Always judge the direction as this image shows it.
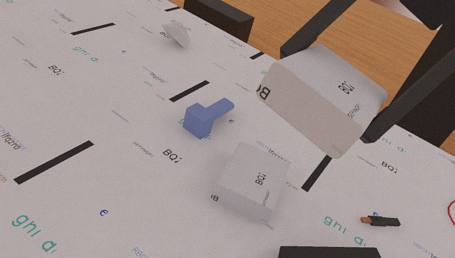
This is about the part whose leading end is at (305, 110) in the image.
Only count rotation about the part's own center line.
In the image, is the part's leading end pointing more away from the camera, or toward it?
Toward

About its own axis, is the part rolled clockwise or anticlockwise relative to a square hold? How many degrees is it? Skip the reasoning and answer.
8° anticlockwise
